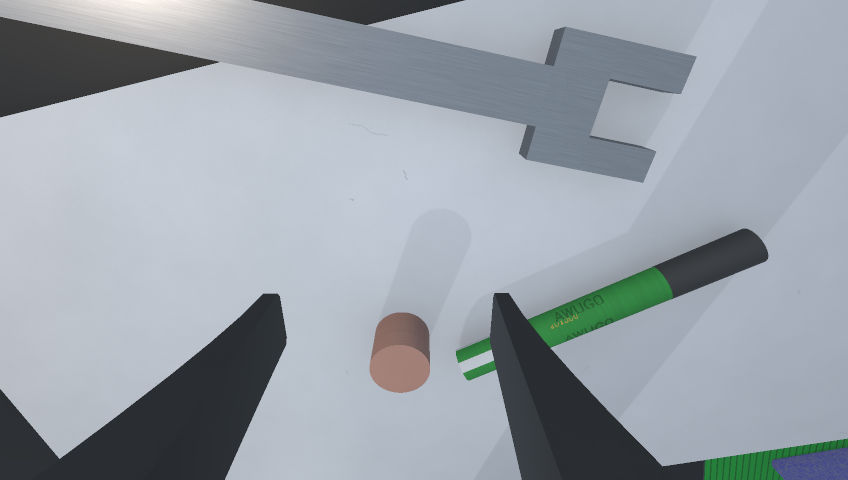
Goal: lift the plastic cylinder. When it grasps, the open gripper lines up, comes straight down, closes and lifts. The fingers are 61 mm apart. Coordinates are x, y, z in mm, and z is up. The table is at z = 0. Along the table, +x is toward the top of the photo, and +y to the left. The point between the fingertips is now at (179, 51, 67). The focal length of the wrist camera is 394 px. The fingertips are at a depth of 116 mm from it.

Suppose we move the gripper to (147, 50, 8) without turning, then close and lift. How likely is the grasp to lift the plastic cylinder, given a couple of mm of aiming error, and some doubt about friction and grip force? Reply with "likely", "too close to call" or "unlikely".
unlikely

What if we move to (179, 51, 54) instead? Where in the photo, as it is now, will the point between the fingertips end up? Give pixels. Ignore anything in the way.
(390, 294)

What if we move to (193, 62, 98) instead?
(320, 350)

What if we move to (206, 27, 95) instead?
(487, 286)

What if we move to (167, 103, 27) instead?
(265, 286)

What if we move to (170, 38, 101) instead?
(432, 439)

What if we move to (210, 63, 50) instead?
(347, 199)

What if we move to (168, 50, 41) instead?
(394, 302)

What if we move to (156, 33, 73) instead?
(448, 391)
